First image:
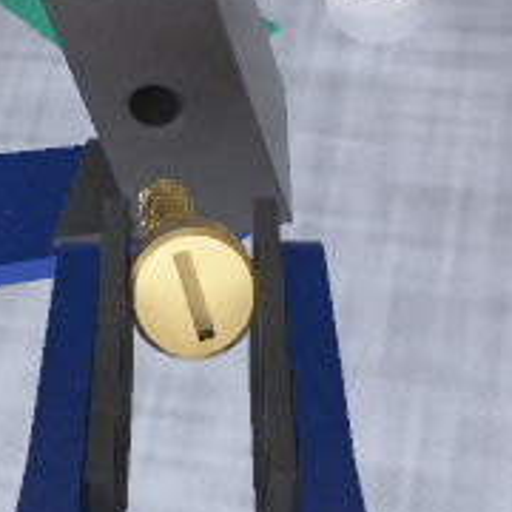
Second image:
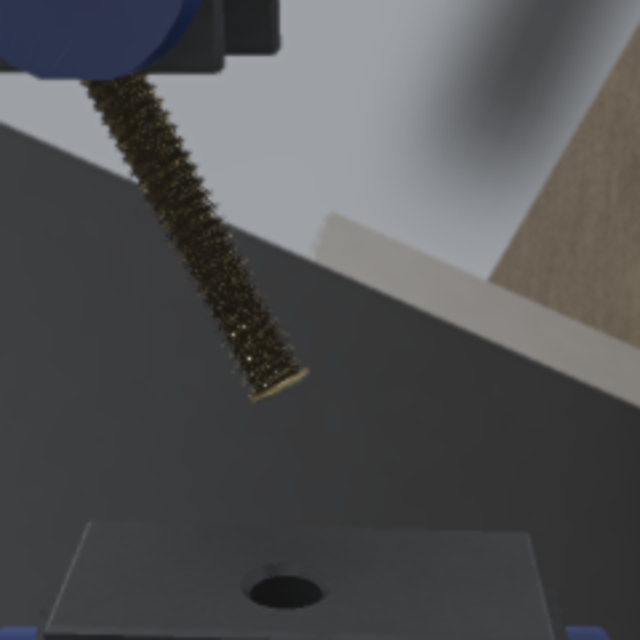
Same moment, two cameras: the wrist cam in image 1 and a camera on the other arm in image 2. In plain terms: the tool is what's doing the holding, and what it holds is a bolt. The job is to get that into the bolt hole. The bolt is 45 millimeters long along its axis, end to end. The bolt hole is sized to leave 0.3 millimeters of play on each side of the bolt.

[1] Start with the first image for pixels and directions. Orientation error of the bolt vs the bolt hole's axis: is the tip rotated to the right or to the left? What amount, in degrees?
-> Left, 4 deg
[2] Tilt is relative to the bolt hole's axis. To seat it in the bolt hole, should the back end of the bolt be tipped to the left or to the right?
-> left
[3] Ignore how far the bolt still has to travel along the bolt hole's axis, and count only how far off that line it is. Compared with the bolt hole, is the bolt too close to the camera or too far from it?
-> Too close
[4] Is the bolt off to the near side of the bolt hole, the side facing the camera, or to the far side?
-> near
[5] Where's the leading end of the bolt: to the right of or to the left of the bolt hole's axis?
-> Right
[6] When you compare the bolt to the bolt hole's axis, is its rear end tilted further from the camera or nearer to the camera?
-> Nearer
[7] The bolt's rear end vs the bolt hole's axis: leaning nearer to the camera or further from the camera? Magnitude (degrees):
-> Nearer, 33 deg
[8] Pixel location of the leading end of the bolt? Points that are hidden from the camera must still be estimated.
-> (164, 203)
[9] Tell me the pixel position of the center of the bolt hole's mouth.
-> (154, 110)
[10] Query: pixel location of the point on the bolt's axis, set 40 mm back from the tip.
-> (190, 282)
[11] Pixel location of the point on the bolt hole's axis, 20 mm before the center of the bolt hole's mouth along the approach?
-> (146, 220)
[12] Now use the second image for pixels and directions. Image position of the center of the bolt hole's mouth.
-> (286, 585)
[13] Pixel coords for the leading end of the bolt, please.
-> (281, 389)
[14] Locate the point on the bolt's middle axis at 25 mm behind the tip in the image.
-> (147, 139)
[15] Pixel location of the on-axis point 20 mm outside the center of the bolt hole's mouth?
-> (286, 382)
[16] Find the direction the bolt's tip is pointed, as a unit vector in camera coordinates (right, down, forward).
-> [0.47, 0.88, 0.04]
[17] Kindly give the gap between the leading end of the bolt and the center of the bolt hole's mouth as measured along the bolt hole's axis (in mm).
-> 18.5 mm
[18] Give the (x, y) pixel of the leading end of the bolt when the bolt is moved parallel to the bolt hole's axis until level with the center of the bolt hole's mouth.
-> (280, 573)
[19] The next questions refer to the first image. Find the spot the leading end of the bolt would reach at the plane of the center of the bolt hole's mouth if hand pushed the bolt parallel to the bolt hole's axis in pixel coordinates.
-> (169, 103)
